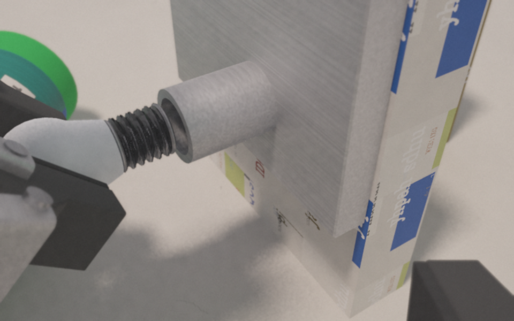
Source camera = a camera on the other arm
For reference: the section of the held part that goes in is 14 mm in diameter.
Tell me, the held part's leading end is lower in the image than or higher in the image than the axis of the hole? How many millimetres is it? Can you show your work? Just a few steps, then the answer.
Leading end at (165, 128), hole at (174, 126)
Gap along the axis ≈ 1.9 mm
Pushed straight in, it lands at (171, 125)
Its miss has a component of 1.9 px up in the image
Scale that way ≈ 4.01 px/mm
Offset = 1.9 / 4.01 = 0.5 mm
Answer: 0.5 mm higher
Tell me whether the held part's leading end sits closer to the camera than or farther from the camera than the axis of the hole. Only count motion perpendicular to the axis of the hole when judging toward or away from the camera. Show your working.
Leading end at (165, 128), hole at (174, 126)
Gap along the axis ≈ 1.9 mm
Pushed straight in, it lands at (171, 125)
Its miss has a component of 2.1 px farther from the camera
Scale that way ≈ 1.16 px/mm
Offset = 2.1 / 1.16 = 1.8 mm
Answer: farther
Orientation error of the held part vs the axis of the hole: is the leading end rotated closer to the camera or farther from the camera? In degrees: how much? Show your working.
Leading end at (165, 128)
20 mm back along its center line: (87, 155)
If it were straight, that would be at (87, 156)
The difference has a component of 0.0 px closer to the camera
At about 0.58 px/mm, that's 0.0 / 0.58 = 0.0 mm
Its tail end leans asin(0.0 / 20) = 0° that way
Answer: 0°
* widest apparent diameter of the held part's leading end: 54 px
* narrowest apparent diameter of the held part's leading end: 15 px
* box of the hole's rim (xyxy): [161, 98, 188, 155]
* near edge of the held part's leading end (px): (172, 125)
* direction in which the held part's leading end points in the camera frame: [0.84, -0.35, 0.40]
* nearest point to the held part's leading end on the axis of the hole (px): (167, 129)
